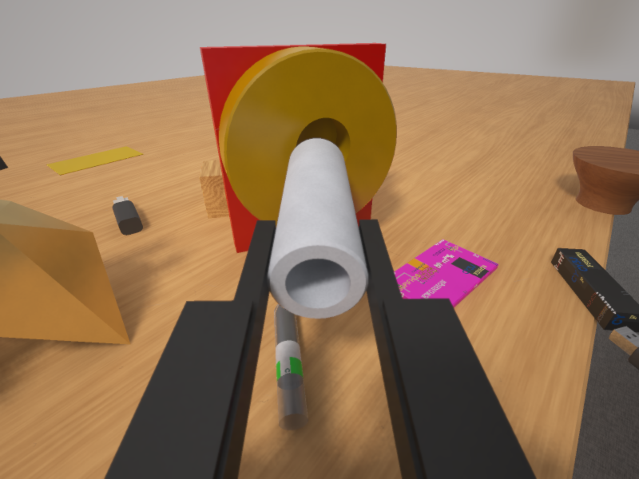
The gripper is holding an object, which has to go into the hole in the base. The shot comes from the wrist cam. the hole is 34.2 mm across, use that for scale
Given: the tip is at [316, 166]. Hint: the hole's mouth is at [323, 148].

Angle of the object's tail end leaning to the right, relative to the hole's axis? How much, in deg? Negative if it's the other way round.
-20
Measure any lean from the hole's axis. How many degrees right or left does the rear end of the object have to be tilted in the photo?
20° right.
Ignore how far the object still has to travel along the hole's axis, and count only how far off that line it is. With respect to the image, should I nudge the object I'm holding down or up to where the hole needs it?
up
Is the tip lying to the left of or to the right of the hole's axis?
Left
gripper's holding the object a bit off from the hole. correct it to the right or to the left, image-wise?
to the right
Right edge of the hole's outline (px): [350, 145]
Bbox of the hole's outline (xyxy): [296, 117, 350, 175]
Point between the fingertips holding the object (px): [317, 232]
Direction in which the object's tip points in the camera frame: [-0.01, -0.55, 0.84]
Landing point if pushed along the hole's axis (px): [309, 159]
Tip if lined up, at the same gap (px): [332, 154]
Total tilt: 20°
